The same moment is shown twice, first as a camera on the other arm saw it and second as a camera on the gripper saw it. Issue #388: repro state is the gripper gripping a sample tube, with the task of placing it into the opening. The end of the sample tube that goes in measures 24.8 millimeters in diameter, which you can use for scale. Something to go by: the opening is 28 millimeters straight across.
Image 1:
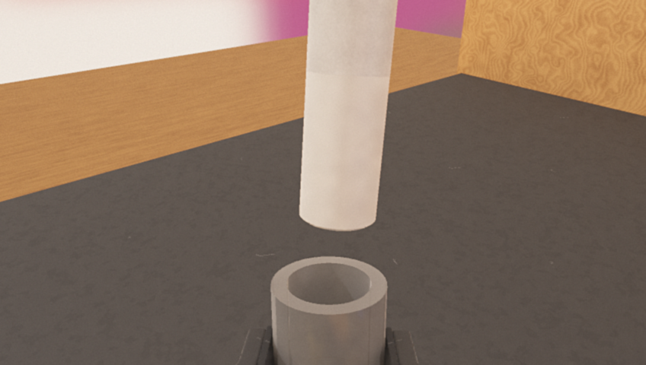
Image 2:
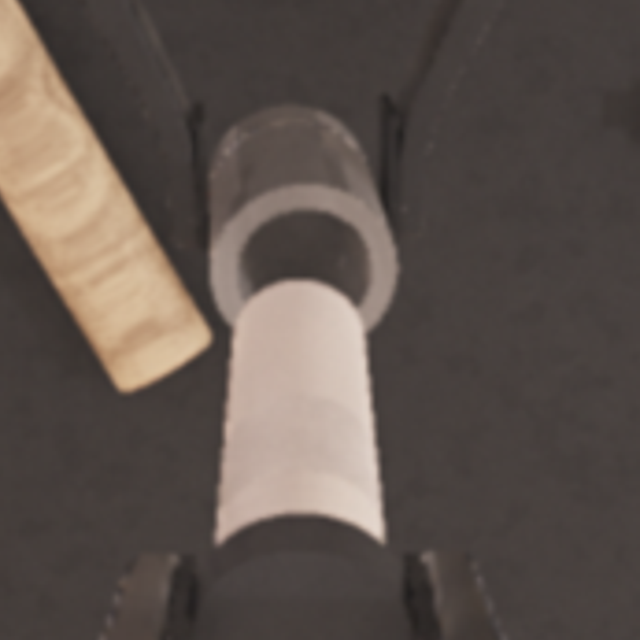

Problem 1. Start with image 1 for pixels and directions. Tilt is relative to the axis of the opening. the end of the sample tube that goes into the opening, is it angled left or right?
left
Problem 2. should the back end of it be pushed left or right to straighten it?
left
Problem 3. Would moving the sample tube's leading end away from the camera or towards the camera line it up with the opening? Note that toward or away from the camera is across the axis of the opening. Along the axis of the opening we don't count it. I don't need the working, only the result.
Towards
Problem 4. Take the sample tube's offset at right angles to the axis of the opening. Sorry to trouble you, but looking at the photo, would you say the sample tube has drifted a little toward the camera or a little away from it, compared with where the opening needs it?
away
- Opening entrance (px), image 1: (328,281)
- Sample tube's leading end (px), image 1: (337,217)
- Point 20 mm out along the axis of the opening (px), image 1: (328,225)
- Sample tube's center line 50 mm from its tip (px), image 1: (349,59)
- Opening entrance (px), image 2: (304,272)
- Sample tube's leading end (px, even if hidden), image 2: (298,337)
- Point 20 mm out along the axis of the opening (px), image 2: (311,313)
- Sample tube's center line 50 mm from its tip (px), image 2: (299,474)
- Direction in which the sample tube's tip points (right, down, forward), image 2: [-0.08, -0.46, 0.88]
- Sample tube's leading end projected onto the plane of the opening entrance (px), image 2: (291,293)
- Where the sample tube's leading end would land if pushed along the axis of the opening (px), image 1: (337,275)
